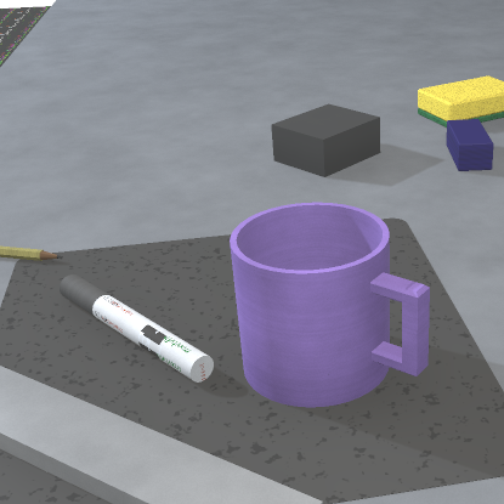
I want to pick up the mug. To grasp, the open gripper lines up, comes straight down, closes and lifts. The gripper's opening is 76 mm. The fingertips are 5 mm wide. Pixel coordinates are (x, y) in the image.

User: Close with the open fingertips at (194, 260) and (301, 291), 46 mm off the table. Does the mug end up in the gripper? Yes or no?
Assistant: Yes
